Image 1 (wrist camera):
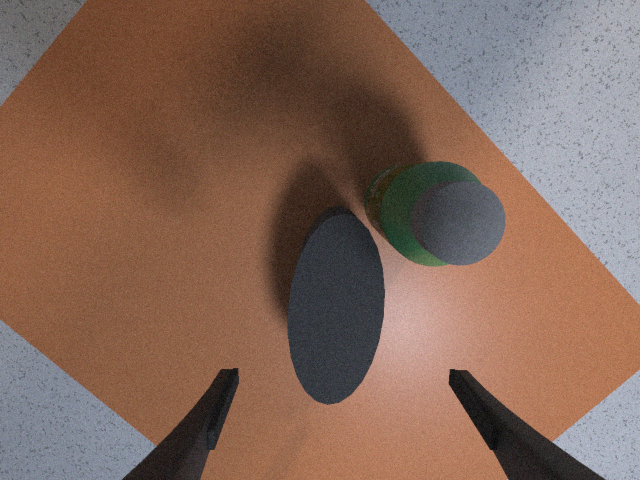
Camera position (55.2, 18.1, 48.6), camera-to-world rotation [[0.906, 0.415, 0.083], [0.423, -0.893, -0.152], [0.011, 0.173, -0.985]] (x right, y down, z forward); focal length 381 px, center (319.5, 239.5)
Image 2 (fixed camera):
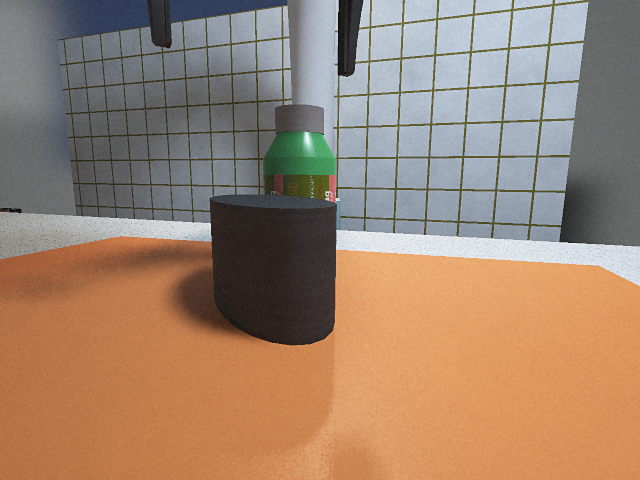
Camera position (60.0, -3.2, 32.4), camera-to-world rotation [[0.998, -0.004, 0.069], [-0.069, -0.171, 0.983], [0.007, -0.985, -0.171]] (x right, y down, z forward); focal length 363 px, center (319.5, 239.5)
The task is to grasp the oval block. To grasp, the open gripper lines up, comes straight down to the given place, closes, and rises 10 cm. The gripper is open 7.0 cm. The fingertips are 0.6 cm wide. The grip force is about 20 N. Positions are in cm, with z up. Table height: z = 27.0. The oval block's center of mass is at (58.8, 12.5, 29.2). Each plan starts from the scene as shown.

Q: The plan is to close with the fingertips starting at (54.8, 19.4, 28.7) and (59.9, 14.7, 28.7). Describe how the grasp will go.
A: A finger hits the oval block on the way in.

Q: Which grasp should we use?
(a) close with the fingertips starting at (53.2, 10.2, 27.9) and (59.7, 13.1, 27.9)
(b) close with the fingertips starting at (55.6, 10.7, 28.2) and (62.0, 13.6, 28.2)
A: (b)

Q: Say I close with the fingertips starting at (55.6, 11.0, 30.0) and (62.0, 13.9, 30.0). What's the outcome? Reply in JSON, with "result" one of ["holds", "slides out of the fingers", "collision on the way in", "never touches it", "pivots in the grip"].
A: {"result": "holds"}

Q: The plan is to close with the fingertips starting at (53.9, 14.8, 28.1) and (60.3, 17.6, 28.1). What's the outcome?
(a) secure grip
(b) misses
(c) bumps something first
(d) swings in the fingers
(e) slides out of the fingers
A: c

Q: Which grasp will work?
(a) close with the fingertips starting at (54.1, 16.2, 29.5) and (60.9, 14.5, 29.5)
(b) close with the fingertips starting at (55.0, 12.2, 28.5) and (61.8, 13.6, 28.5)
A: (b)
